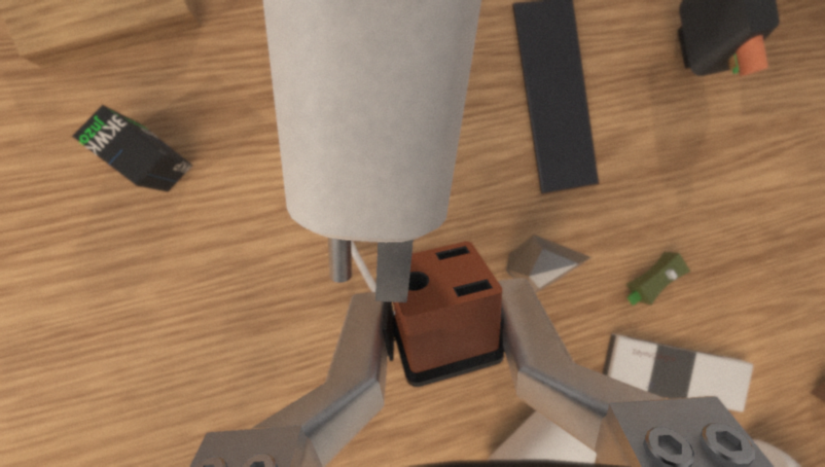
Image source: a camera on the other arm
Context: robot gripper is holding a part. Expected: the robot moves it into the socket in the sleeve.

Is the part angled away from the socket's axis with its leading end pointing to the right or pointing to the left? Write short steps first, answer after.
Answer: Leading end at (368, 278)
30 mm back along its center line: (372, 143)
If it were straight, that would be at (339, 146)
The difference has a component of 32.6 px to the right
At about 5.91 px/mm, that's 32.6 / 5.91 = 5.5 mm
Its tail end leans asin(5.5 / 30) = 11° that way, so its leading end points to the left
So: left
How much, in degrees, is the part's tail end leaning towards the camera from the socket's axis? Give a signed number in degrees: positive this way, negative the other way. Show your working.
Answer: If it were straight, the part would be seen about 49° from end-on
It's seen about 50° from end-on
Its tail end leans 50 - 49 = 1° further from the camera, so its leading end points nearer to the camera
So: -1
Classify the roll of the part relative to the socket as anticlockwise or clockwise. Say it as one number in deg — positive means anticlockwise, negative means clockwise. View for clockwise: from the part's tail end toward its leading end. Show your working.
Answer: Across its leading end, its midline runs from (329, 276) to (405, 280)
Matched to the socket, that would run from (329, 282) to (404, 275)
So it's rolled about 13° clockwise
So: -13
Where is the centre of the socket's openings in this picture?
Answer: (440, 274)
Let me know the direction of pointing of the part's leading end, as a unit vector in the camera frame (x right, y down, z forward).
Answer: [-0.09, 0.83, 0.55]
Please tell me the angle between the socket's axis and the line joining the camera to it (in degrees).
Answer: 48
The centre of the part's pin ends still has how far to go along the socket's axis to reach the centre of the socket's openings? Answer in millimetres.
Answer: 2.5 mm
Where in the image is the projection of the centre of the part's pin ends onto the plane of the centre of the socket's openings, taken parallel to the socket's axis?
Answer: (370, 287)
